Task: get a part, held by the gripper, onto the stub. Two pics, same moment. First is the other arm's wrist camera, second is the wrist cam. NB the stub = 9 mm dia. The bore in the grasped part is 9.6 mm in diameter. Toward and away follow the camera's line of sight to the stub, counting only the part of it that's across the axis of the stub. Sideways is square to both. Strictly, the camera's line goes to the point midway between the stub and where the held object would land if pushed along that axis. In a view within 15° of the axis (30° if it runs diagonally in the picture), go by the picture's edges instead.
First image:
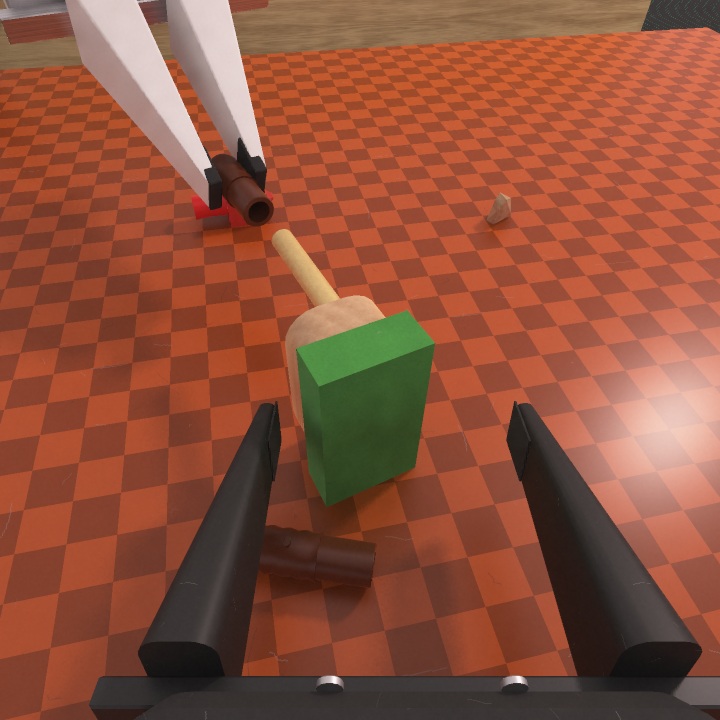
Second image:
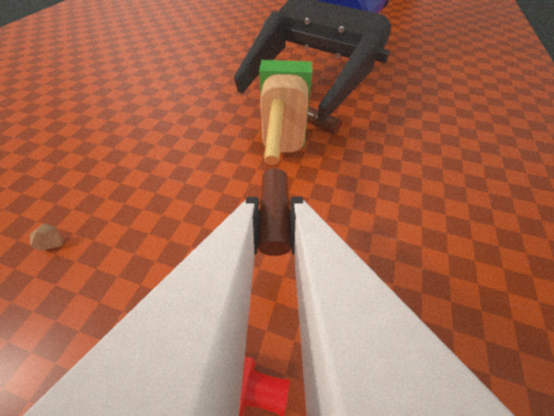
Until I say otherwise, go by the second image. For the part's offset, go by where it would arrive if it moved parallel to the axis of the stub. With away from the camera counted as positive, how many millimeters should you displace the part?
3.8 mm

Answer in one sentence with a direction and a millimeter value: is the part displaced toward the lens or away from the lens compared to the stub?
It is displaced 3.8 mm toward the lens.

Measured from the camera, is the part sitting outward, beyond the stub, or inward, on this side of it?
Inward

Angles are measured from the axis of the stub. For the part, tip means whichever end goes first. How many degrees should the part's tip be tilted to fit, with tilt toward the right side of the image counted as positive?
3.7°

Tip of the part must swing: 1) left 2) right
2

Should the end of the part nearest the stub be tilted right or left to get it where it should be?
right

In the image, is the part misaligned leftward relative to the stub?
No

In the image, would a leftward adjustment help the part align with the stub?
Yes

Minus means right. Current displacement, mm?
-2.8 mm
